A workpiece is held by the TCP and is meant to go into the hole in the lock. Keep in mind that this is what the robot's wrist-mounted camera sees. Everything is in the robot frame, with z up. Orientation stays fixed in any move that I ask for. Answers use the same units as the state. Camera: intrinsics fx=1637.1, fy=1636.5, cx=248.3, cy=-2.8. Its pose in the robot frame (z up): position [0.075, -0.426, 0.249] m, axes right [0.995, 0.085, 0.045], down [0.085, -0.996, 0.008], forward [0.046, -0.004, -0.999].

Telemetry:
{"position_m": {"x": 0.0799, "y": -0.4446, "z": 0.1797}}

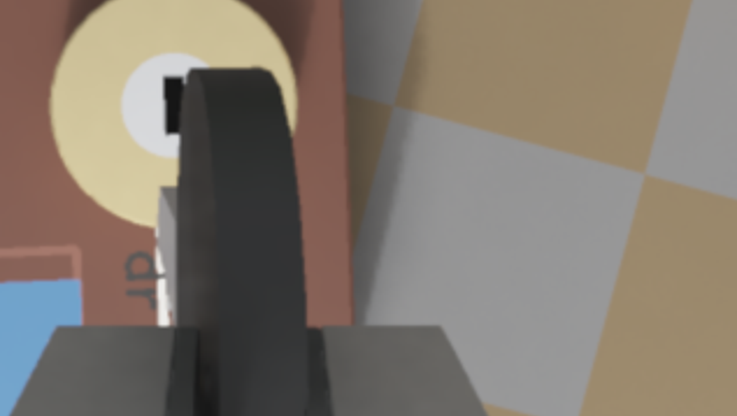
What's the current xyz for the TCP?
{"x": 0.0799, "y": -0.4446, "z": 0.1797}

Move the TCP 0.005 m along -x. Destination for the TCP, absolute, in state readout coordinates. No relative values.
{"x": 0.0749, "y": -0.4446, "z": 0.1797}
